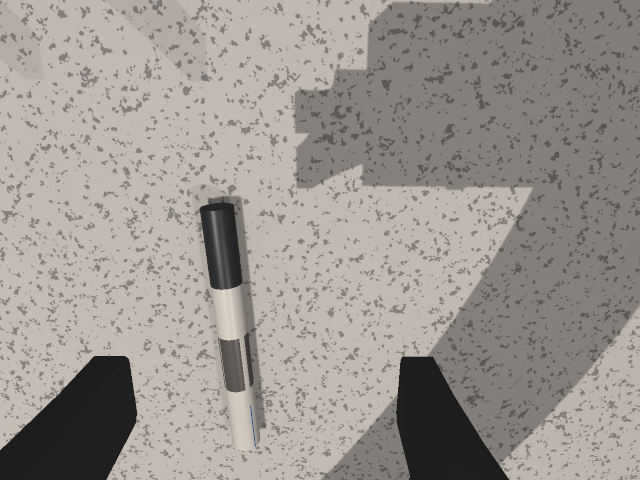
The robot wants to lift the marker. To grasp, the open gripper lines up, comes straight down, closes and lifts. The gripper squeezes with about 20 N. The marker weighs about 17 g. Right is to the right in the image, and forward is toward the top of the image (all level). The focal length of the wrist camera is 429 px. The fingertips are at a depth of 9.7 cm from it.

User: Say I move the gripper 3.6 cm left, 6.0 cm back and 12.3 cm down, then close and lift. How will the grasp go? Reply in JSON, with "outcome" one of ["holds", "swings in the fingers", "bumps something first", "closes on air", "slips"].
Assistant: {"outcome": "holds"}

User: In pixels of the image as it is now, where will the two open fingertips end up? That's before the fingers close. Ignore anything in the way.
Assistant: [170, 334] and [282, 335]

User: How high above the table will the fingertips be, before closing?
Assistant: 0.5 cm
